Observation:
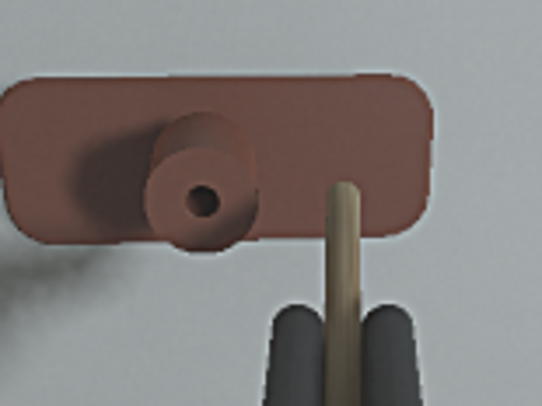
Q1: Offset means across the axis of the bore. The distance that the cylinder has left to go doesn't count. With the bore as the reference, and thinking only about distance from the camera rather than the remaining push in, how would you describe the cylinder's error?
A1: Closer to the camera than the target
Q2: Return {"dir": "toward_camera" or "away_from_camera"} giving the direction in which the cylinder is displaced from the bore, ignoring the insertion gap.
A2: {"dir": "toward_camera"}
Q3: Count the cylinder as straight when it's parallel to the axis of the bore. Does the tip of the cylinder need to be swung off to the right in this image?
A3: No.
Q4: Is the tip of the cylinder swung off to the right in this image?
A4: Yes.
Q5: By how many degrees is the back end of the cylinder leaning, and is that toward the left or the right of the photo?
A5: 7°, toward the left.
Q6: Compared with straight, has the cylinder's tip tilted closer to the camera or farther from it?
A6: Closer to the camera.
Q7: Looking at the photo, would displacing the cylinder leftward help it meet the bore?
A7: Yes
